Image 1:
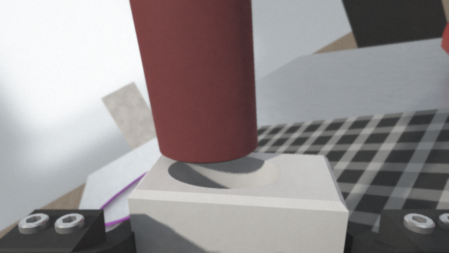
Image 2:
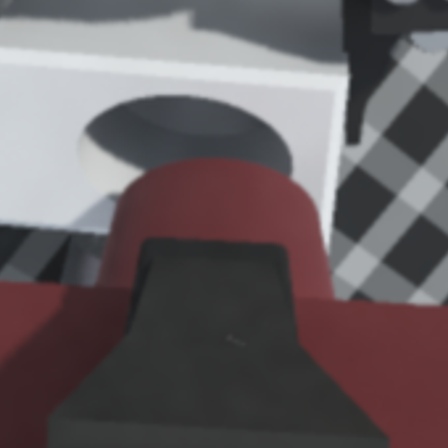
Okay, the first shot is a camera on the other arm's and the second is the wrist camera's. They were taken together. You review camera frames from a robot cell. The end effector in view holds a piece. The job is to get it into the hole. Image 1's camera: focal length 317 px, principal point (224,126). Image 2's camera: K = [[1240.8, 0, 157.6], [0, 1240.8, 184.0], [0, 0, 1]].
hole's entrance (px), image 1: (223,169)
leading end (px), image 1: (208,148)
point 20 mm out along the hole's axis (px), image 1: (222,107)
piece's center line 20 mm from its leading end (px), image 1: (201,91)
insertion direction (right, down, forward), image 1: [0.01, 0.94, 0.34]
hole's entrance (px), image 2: (184,159)
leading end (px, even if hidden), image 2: (216,215)
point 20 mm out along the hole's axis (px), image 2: (170,217)
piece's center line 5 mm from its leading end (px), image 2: (216,226)
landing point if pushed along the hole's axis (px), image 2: (218,206)
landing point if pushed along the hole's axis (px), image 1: (208,158)
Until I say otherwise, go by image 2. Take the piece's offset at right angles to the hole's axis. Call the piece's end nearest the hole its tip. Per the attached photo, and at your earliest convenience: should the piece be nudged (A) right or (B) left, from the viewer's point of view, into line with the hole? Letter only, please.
B
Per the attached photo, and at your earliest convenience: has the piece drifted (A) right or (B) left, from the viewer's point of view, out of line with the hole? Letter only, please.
A
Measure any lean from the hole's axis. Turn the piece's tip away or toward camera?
toward
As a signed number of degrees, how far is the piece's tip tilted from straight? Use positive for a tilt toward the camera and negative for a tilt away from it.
-7°
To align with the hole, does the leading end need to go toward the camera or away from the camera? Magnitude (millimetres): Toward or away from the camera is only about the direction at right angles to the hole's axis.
6.9 mm toward
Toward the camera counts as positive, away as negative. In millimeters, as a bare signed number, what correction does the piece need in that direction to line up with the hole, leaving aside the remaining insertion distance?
6.9
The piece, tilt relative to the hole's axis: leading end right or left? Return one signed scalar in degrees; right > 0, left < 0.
-2
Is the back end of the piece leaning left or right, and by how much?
Right, 2°
